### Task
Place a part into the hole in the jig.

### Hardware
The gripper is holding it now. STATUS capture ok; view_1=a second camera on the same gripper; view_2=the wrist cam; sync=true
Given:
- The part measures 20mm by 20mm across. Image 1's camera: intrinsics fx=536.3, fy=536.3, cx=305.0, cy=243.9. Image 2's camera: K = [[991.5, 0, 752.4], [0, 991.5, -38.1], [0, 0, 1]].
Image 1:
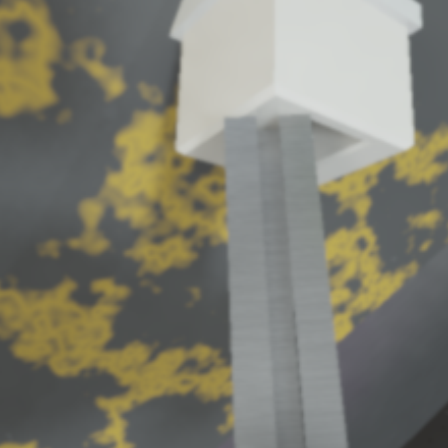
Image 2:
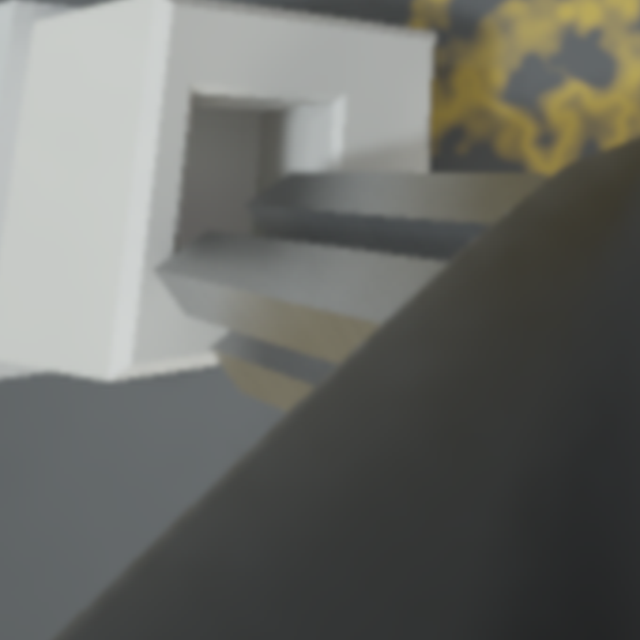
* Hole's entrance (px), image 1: (309, 145)
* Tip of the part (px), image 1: (267, 140)
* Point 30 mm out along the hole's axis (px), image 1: (310, 255)
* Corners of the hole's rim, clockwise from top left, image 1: (255, 147), (305, 119), (365, 143), (313, 167)
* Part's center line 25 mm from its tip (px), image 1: (274, 231)
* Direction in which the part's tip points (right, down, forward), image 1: [-0.09, -0.92, 0.39]
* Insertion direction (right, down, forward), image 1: [0.00, -0.97, 0.25]
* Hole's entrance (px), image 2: (265, 172)
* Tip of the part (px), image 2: (267, 277)
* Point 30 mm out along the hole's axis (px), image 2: (404, 165)
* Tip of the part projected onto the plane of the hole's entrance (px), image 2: (256, 277)
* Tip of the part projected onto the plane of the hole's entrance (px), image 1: (268, 130)
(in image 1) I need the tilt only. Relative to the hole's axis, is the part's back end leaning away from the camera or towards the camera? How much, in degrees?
9 degrees towards
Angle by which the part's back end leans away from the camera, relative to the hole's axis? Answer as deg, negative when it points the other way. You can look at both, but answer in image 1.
-9
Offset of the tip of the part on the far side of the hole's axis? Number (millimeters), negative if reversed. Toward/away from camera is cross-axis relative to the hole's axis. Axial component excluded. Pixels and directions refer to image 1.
-8.6
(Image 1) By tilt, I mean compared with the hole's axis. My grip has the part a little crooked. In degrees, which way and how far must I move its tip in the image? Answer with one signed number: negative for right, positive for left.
-5°
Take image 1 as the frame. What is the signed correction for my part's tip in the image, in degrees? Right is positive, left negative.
5°
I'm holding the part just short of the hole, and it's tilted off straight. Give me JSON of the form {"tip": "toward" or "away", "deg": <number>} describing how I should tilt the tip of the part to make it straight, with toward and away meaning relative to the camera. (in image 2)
{"tip": "toward", "deg": 10}
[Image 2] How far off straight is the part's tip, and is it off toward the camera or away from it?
10°, away from the camera
